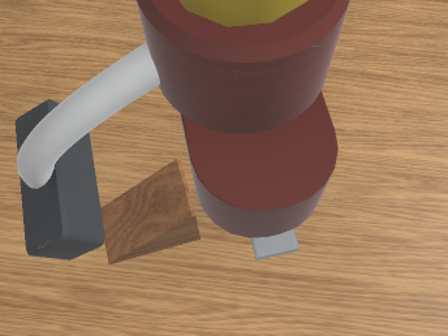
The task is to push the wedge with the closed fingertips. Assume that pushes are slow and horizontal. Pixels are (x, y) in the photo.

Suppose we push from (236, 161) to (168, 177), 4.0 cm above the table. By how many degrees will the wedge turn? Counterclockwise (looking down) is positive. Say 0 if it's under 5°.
12
